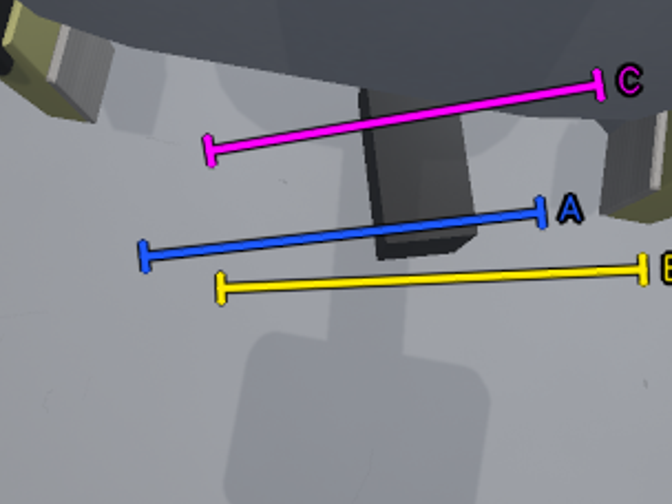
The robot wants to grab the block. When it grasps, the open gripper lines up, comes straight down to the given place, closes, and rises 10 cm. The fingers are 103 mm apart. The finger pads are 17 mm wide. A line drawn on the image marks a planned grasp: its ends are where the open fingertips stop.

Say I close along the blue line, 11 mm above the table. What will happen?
It's held firmly, and lifts cleanly.
